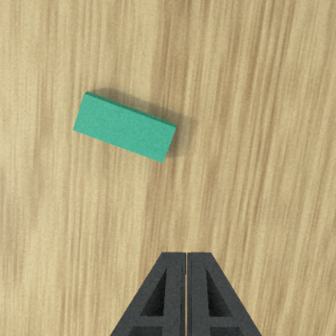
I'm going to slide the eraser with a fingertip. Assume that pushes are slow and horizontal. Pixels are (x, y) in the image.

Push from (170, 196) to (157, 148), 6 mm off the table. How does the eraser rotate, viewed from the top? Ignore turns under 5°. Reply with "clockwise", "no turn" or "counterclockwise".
counterclockwise
